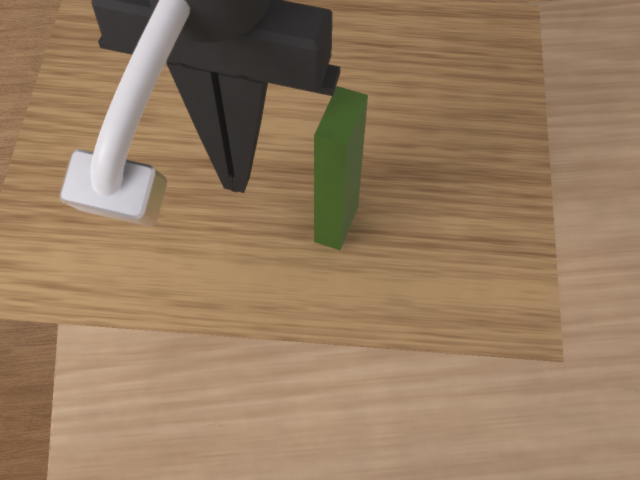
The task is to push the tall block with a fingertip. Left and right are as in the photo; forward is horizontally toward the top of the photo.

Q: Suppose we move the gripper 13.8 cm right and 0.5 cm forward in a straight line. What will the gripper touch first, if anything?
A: The tall block
